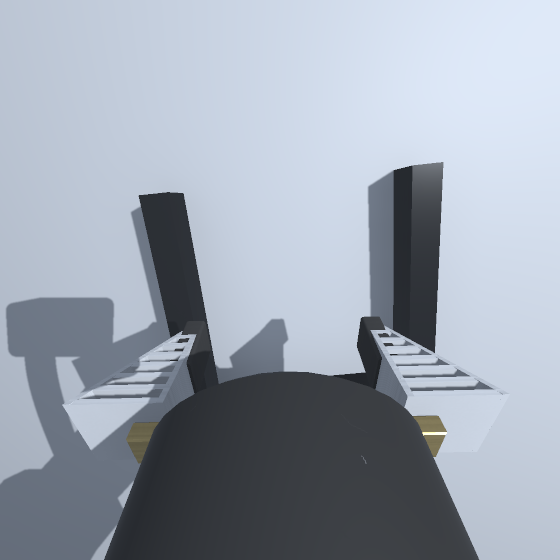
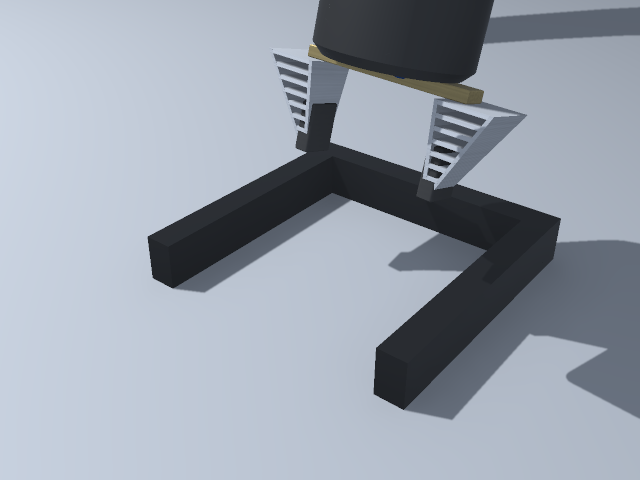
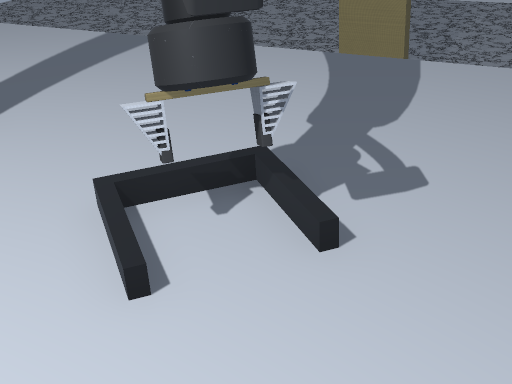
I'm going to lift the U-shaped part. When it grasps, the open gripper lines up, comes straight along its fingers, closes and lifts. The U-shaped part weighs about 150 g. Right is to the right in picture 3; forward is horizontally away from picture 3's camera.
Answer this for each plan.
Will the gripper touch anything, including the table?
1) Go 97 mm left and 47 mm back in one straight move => No.
